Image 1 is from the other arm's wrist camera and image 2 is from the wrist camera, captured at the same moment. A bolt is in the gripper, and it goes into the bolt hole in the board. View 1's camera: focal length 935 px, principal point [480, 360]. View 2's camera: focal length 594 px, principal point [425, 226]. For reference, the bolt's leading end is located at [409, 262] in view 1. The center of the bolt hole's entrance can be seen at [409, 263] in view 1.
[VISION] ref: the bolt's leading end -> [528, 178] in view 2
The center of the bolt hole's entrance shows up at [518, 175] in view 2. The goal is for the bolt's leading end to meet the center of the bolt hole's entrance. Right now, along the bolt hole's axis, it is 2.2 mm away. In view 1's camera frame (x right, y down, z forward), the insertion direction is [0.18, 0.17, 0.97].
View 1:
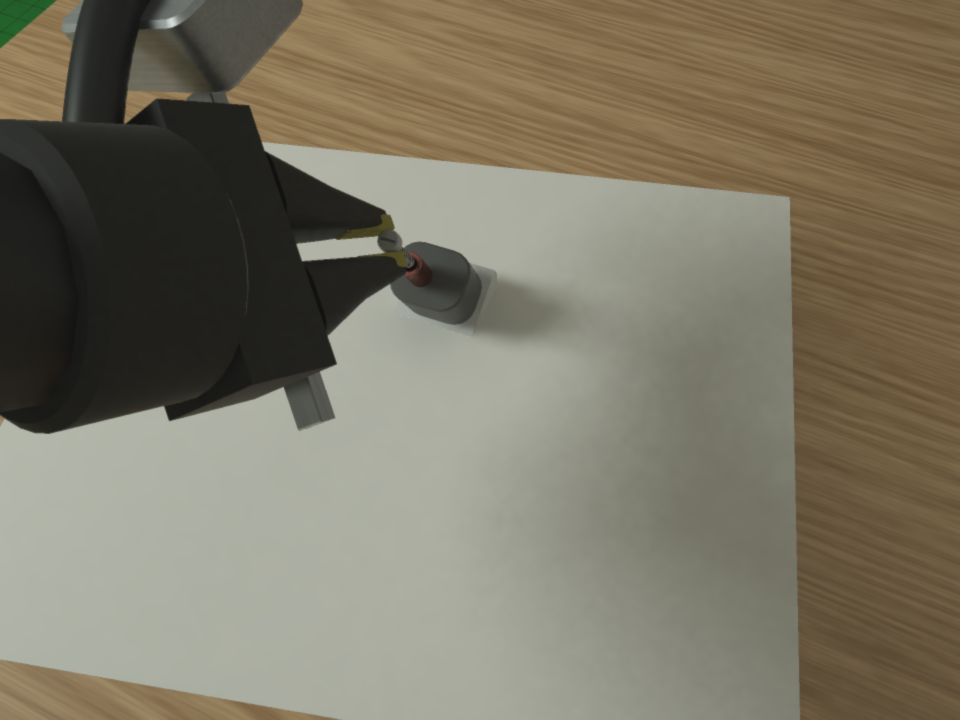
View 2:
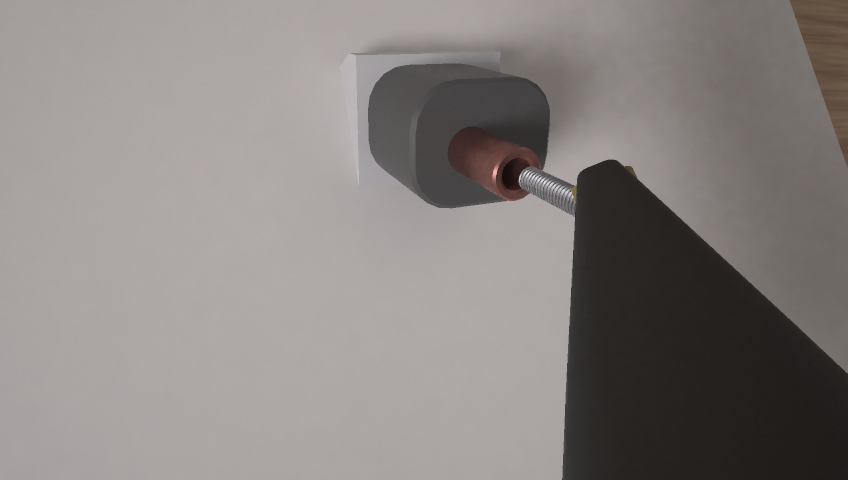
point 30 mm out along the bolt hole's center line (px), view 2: [654, 243]
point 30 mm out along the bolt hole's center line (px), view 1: [385, 238]
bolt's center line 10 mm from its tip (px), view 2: [566, 197]
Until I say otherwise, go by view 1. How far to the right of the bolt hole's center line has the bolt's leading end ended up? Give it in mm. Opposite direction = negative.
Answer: +1
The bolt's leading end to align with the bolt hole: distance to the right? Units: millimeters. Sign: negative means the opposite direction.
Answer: -1
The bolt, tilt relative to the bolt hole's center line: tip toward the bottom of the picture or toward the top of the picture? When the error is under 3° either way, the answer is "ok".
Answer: ok
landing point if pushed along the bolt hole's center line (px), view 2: [521, 174]
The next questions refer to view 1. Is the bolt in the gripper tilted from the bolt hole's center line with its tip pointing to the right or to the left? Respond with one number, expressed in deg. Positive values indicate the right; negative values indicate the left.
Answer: 0
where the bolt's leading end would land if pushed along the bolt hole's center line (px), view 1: [410, 263]
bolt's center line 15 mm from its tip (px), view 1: [397, 250]
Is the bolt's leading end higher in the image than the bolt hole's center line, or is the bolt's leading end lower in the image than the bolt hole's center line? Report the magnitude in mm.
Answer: 0 mm
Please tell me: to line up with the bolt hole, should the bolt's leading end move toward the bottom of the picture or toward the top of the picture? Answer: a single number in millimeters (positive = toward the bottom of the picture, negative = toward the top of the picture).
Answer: 0
